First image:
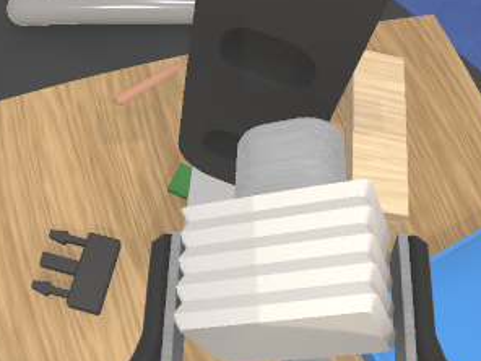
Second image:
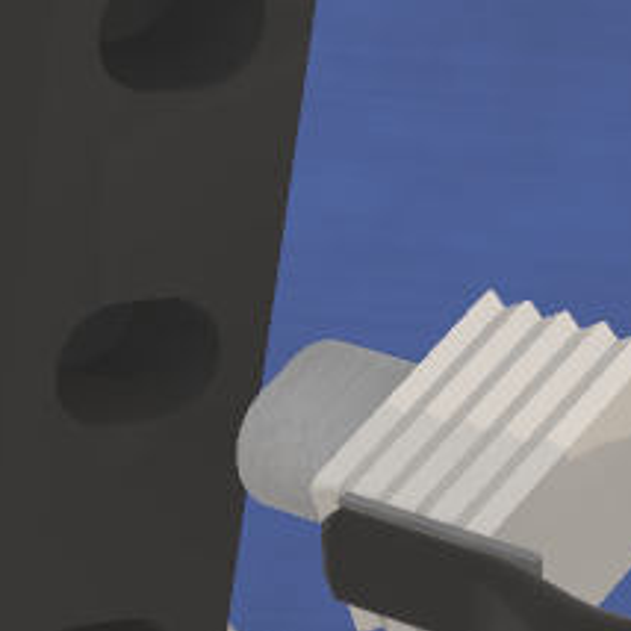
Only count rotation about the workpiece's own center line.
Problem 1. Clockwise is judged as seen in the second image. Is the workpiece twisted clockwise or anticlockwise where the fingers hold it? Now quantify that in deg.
Anticlockwise, 17.3 degrees
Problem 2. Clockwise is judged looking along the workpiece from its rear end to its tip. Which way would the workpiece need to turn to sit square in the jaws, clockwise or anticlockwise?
Clockwise
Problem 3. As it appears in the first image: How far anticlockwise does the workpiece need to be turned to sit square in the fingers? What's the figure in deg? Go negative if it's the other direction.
-17.3
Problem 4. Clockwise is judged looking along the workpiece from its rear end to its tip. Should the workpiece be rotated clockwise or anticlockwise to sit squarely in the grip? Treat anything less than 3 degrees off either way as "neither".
Clockwise
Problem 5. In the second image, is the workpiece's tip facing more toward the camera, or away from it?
Away
